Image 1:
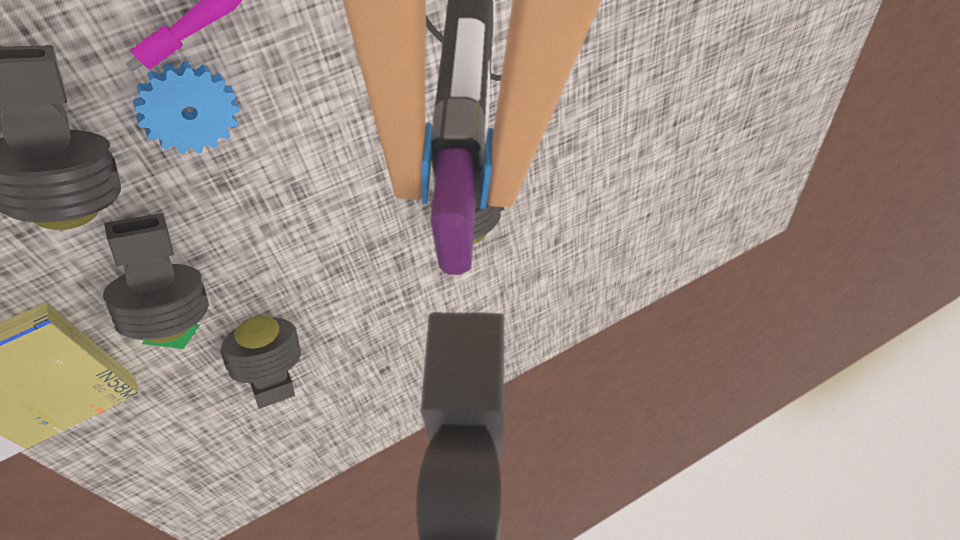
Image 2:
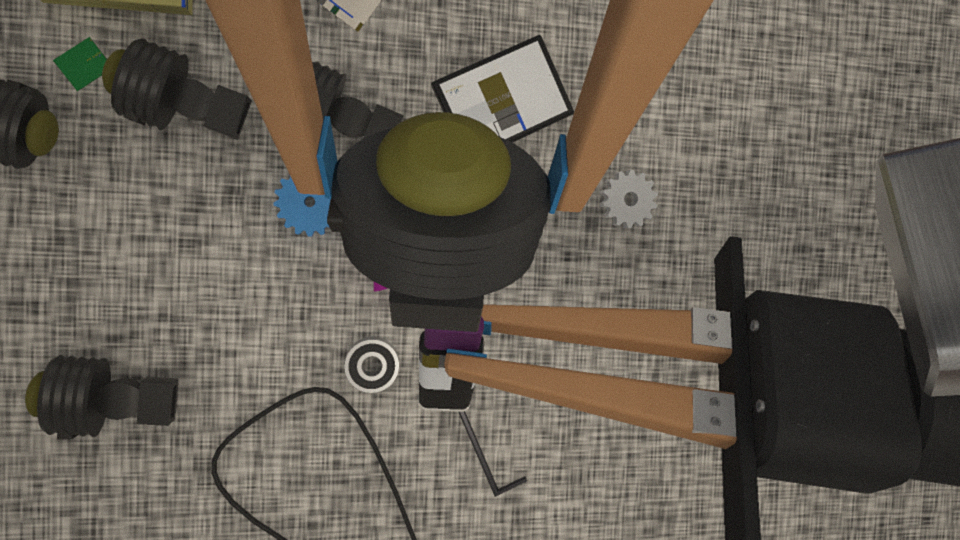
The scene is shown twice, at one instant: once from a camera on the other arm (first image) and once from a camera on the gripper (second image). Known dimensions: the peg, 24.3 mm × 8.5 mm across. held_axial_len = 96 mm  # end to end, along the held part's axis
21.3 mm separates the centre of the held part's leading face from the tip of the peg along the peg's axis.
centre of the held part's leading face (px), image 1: (469, 345)
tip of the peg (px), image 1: (451, 251)
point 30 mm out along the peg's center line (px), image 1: (441, 365)
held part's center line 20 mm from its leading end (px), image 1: (465, 430)
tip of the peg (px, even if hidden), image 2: (454, 321)
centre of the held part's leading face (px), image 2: (436, 309)
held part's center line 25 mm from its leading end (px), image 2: (438, 279)
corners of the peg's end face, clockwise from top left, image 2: (430, 314), (479, 317), (479, 327), (429, 324)
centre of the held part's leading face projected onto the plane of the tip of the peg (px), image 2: (435, 331)
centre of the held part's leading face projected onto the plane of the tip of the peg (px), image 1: (473, 269)
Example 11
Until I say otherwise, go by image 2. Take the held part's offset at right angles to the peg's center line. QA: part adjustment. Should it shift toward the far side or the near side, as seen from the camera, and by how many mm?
Far side, 5.3 mm
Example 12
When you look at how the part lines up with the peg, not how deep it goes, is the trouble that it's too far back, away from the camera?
No
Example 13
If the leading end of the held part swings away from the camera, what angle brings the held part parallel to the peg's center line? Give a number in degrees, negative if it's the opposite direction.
-1.0
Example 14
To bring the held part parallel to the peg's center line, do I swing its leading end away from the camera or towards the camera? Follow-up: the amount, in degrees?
towards, 1.0°
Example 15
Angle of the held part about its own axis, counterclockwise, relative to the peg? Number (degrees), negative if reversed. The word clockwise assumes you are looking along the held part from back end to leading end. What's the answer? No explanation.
-1.0
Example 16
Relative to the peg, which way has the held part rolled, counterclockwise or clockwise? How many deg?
clockwise, 1.0°
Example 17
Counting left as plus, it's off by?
7.5 mm
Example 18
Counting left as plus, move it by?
-7.5 mm
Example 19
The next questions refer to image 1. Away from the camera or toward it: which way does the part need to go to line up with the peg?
toward
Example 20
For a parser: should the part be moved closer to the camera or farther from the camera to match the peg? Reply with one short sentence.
It should be moved closer to the camera.
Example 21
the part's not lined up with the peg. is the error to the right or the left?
to the right
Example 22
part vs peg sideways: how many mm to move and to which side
5.8 mm, left
